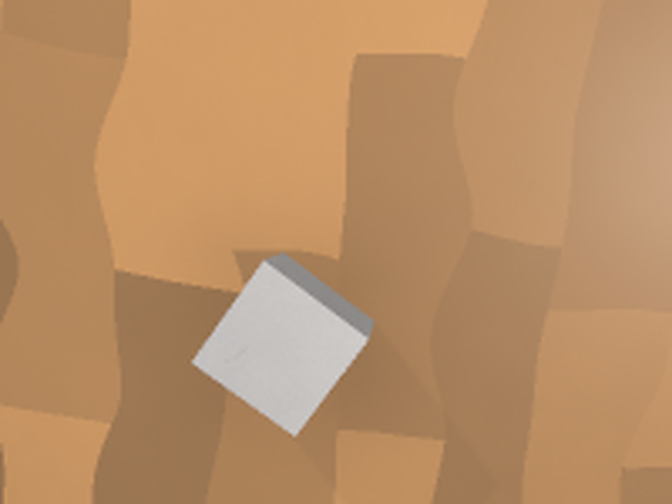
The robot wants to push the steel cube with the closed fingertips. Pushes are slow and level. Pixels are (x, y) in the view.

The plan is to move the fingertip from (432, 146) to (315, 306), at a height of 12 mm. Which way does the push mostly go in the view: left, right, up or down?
down

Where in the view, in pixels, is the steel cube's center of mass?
(288, 340)

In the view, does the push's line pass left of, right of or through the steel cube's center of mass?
Through it

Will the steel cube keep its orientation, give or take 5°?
Yes
